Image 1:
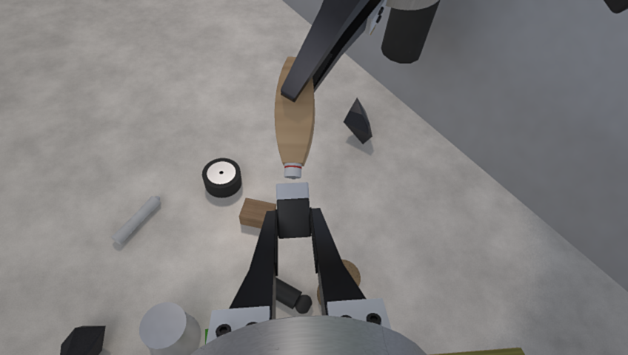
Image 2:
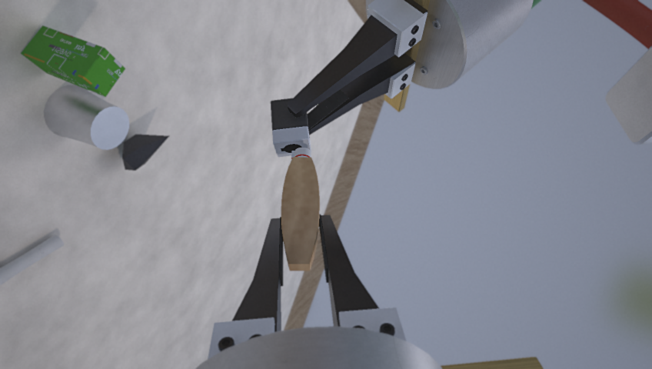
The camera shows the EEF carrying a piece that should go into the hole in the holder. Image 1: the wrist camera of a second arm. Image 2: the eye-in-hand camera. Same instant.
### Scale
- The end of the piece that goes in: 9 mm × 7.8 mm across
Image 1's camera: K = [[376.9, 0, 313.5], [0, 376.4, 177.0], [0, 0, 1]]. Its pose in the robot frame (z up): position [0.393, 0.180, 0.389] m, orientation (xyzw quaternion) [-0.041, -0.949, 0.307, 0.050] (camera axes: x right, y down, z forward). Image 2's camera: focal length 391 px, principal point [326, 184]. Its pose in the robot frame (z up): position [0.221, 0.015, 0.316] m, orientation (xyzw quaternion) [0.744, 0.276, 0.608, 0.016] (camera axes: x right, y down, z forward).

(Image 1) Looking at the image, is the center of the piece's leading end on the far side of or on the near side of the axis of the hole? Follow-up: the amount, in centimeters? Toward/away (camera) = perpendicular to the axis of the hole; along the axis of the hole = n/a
Near side, 0.46 cm
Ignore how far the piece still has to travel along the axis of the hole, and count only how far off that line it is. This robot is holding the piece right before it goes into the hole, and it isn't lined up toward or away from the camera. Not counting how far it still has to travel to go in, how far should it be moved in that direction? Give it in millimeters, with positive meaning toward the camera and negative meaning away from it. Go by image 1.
-4.6 mm
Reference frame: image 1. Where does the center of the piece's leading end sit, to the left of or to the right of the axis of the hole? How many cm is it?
Right, 0.04 cm
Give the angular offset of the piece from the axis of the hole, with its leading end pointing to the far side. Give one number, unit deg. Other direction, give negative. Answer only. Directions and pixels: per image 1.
-6
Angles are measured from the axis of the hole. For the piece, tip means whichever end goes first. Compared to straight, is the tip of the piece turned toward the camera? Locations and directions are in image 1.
Yes
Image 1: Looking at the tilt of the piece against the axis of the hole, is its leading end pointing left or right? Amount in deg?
Left, 6 degrees
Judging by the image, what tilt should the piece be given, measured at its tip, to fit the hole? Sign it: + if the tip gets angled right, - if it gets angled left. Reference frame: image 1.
6°
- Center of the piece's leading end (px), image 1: [292, 177]
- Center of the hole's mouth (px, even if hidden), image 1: [292, 183]
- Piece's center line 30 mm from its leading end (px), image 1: [295, 113]
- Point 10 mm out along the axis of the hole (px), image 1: [290, 162]
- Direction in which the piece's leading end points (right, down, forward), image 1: [-0.03, 0.99, -0.17]
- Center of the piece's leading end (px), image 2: [302, 151]
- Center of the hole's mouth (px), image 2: [292, 148]
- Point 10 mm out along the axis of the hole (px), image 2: [294, 167]
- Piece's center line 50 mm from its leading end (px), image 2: [299, 253]
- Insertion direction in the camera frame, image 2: [-0.11, -0.91, 0.40]
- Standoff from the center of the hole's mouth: 0.26 cm
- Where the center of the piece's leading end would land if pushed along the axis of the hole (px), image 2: [302, 147]
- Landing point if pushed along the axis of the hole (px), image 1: [292, 183]
